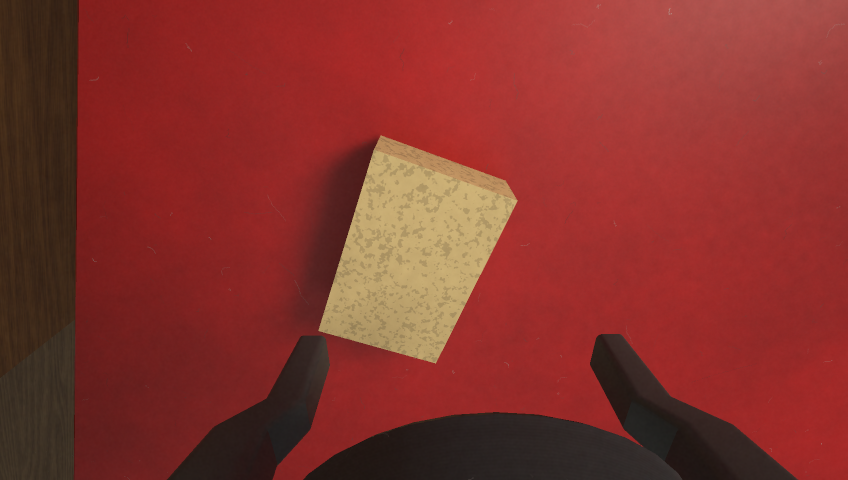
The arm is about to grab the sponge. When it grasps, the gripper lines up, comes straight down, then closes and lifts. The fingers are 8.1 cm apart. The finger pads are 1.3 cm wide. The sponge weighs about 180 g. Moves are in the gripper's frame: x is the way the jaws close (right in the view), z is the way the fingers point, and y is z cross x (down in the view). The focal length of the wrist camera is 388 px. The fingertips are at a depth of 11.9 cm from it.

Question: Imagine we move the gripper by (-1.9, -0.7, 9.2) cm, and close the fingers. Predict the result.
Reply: A finger hits the sponge on the way in.
